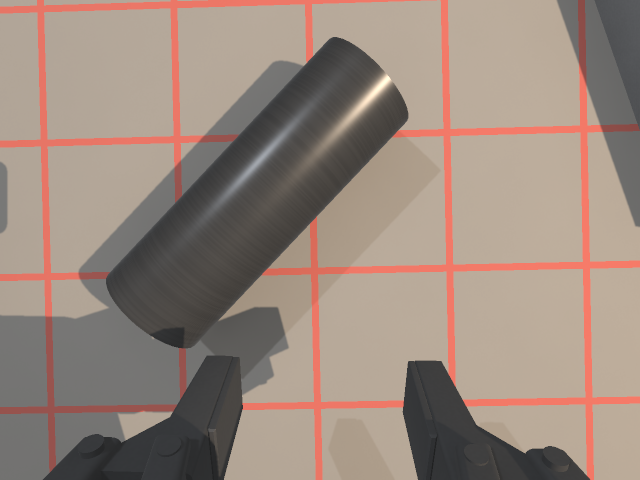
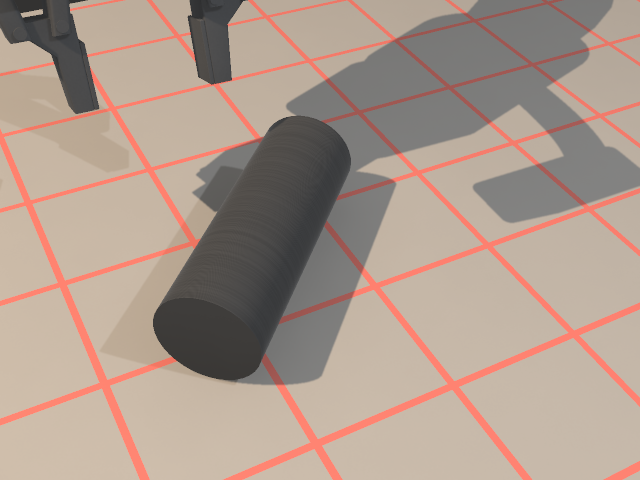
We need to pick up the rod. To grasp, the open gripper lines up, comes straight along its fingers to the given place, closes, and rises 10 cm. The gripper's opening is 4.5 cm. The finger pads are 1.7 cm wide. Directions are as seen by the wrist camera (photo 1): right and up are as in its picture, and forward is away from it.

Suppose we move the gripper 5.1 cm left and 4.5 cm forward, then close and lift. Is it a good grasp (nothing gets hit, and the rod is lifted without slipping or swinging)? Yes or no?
No

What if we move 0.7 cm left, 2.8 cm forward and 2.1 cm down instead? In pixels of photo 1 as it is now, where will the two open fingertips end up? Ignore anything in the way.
(236, 416) and (366, 420)
